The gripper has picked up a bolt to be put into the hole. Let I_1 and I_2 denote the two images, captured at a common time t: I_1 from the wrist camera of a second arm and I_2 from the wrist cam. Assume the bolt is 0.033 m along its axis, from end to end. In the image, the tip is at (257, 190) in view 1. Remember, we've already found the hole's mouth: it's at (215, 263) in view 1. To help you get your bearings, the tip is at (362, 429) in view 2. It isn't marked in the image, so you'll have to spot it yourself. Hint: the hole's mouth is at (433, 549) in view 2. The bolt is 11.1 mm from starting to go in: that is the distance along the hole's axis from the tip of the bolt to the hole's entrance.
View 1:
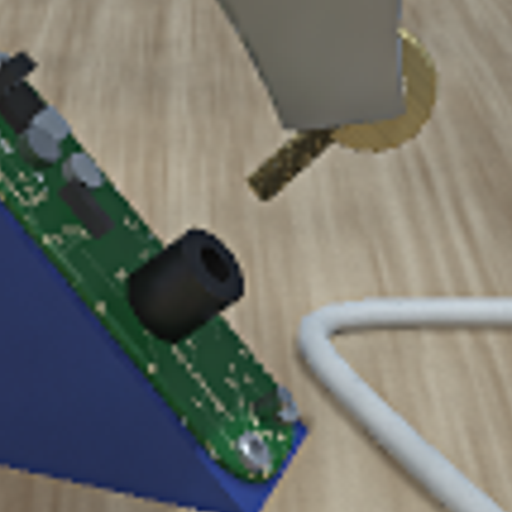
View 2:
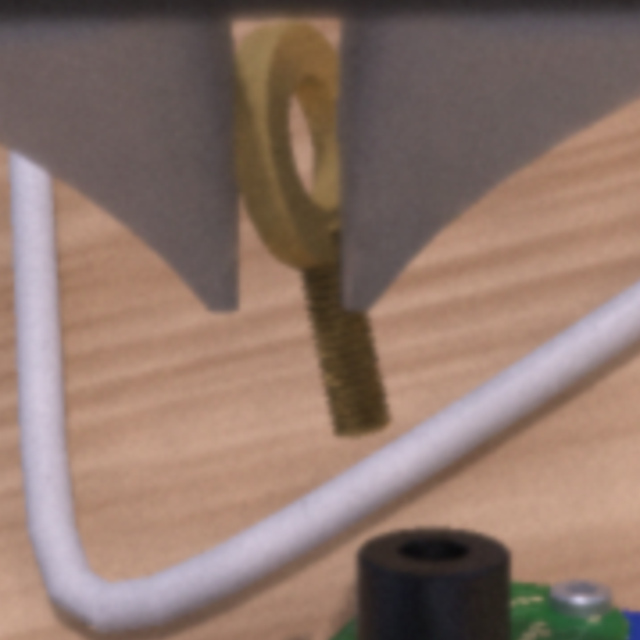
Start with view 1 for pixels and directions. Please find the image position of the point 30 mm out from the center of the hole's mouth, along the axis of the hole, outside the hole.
(364, 155)
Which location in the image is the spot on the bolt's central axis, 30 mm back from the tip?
(404, 54)
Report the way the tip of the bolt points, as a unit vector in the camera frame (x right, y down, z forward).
[-0.66, 0.67, 0.34]
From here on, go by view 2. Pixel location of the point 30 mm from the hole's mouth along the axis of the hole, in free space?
(433, 188)
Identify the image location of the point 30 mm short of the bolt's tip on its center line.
(283, 58)
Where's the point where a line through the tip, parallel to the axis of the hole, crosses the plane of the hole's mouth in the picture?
(364, 560)
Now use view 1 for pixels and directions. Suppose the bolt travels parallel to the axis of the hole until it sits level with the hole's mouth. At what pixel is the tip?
(205, 228)
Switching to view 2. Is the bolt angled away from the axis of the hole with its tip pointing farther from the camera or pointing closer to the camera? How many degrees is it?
Farther, 1.1°
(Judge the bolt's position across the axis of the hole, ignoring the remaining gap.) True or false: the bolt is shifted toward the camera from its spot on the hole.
True
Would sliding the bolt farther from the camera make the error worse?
No
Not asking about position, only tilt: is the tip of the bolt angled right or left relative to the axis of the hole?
Right
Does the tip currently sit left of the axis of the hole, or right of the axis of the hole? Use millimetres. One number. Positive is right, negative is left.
-5.7
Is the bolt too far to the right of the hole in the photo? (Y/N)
N
